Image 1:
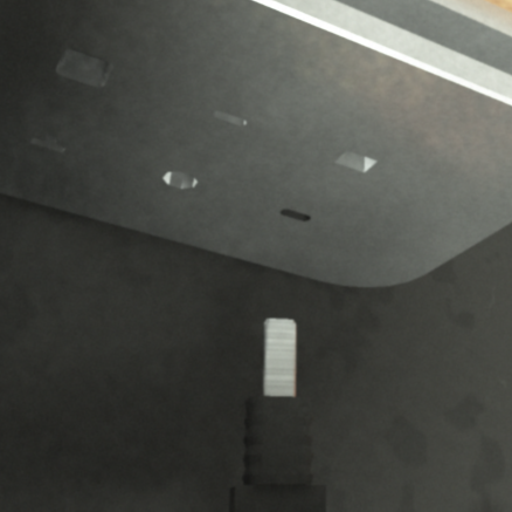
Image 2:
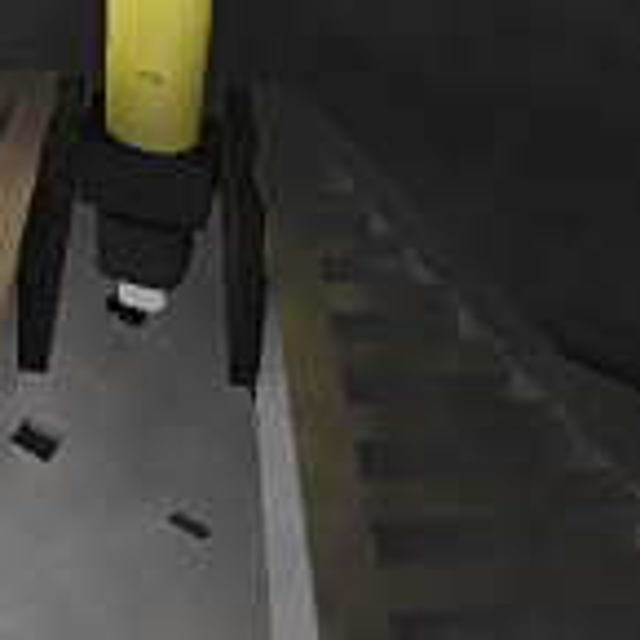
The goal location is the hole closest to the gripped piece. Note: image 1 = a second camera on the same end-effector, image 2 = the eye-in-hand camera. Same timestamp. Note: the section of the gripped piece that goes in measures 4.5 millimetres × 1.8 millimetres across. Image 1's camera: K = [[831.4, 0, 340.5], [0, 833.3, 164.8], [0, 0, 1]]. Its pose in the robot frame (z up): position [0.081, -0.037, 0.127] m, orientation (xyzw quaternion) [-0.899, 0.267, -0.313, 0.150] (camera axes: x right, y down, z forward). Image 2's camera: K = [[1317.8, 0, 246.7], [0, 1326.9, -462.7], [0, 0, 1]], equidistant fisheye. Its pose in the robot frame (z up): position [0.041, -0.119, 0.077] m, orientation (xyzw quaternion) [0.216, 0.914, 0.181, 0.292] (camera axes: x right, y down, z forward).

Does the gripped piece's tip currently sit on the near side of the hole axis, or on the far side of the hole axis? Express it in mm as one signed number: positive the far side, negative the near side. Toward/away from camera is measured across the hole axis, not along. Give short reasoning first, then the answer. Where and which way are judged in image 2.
Image 2: tip at [142, 302], hole at [124, 311]
Image 1: tip at [279, 320], hole at [295, 215]
Let g be the gap along the axis, d the offset away from image 2's camera, and s the offset to the right in image 2
s ≈ 1.5 mm
In image 2 it looks 1.4 mm out along the axis: 0.36 g + 0.93 d - 0.01 s = 1.4
In image 1 it looks 14.5 mm out along the axis: 0.88 g + 0.46 d - 0.06 s = 14.5
Solving: g = 19.8 mm, d = -6.1 mm
So: -6.1
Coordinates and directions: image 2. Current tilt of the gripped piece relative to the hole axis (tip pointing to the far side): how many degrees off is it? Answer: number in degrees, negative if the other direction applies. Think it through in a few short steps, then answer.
Tip at [142, 302]
30 mm back along its center line: [151, 139]
If it were straight, that would be at [178, 174]
The difference has a component of 28.2 px to the far side
At about 10.51 px/mm, that's 28.2 / 10.51 = 2.7 mm
Its back end leans asin(2.7 / 30) = 5° that way, so its tip points to the near side
So: -5
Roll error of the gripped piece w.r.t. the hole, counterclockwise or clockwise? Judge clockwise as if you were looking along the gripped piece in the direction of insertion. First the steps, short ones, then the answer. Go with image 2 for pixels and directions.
Across its tip, its midline runs from [123, 297] to [160, 306]
Matched to the hole, that would run from [125, 293] to [159, 310]
So it's rolled about 15° counterclockwise
So: counterclockwise
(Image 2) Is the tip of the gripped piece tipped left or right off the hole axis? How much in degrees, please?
right, 5°
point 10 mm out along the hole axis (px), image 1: [289, 274]
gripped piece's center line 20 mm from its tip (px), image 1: [277, 476]
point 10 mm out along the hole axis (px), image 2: [132, 280]
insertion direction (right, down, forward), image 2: [-0.16, 0.80, 0.58]
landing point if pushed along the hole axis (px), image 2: [125, 361]
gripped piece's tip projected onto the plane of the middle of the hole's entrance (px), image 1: [292, 195]
